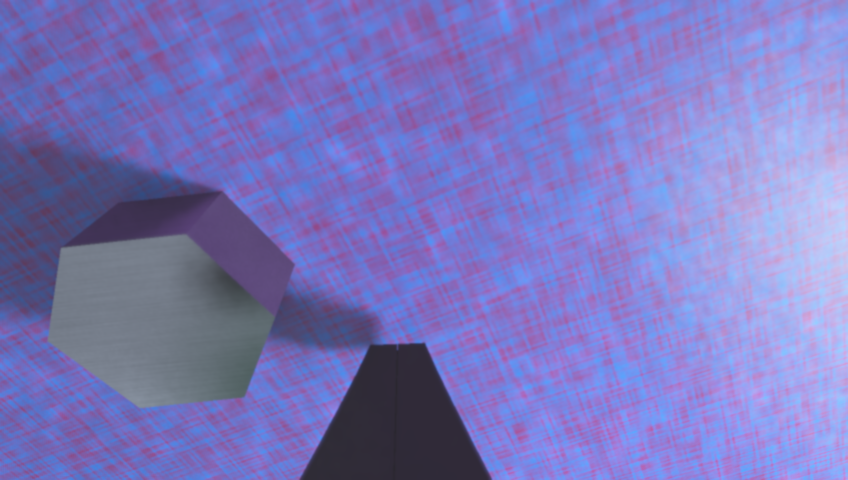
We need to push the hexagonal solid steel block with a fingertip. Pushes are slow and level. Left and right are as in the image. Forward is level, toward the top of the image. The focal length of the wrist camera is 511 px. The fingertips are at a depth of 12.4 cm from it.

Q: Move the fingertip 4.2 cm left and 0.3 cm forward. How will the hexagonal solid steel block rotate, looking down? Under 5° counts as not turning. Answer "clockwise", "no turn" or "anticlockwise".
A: clockwise

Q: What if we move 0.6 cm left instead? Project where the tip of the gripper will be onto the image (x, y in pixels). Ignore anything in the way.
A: (375, 359)

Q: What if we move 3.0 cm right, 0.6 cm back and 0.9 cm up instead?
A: (528, 401)
